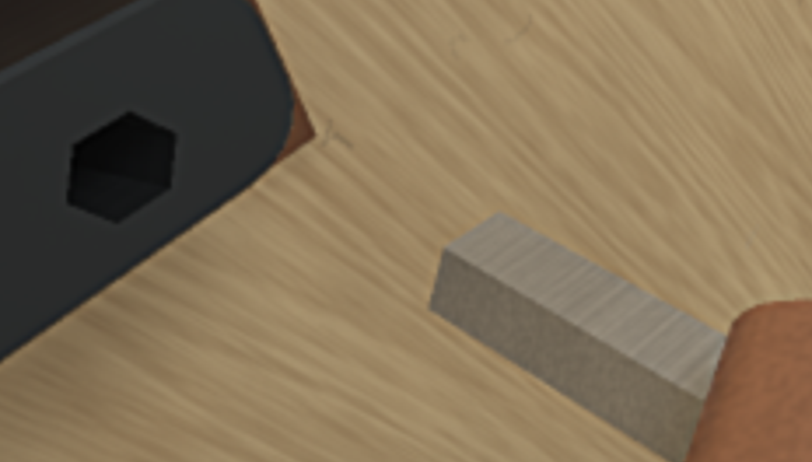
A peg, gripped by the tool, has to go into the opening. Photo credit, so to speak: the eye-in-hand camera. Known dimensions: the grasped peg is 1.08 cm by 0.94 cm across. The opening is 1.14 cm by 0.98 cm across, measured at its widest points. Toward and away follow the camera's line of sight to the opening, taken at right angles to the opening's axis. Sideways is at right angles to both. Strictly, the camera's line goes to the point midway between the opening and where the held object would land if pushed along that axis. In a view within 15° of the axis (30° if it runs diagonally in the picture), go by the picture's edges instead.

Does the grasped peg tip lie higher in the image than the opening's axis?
No
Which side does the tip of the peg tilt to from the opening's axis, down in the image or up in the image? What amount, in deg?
Up, 12°
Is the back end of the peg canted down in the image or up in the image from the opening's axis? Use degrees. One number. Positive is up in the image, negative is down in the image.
-12
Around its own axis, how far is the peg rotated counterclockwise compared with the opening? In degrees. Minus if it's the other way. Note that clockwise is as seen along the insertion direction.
-2
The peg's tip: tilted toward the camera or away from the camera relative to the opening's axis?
Away
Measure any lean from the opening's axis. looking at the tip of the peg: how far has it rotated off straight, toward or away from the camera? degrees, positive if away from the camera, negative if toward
+3°
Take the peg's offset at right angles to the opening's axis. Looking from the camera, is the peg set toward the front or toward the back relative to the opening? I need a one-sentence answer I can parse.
It is set toward the back.
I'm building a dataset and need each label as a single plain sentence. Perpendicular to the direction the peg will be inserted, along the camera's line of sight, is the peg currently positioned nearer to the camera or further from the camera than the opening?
It is positioned further from the camera.
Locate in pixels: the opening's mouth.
(123, 167)
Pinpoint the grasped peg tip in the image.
(482, 269)
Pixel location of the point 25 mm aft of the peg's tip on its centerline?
(683, 387)
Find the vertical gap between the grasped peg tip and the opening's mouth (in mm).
45.1 mm
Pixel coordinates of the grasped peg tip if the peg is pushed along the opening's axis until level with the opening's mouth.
(139, 186)
